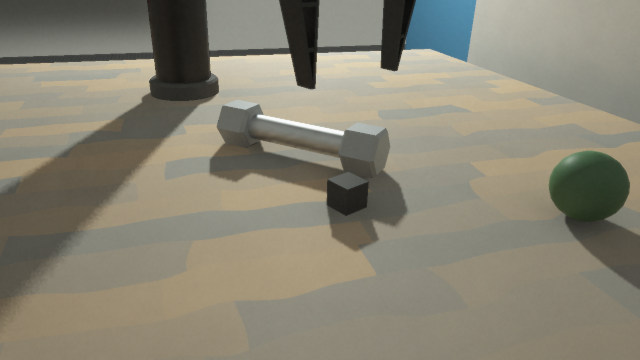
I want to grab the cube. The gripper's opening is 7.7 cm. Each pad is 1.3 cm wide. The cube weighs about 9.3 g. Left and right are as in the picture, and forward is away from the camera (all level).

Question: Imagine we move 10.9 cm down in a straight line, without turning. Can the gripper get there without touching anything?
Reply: No
